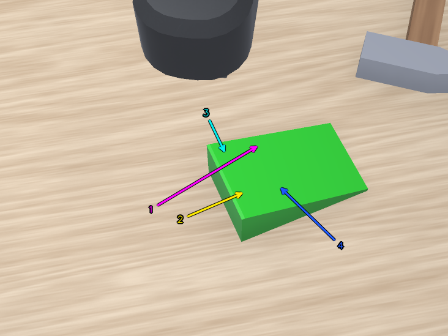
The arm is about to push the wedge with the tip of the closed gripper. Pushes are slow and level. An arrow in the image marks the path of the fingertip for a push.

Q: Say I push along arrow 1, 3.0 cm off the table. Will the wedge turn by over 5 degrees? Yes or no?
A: Yes
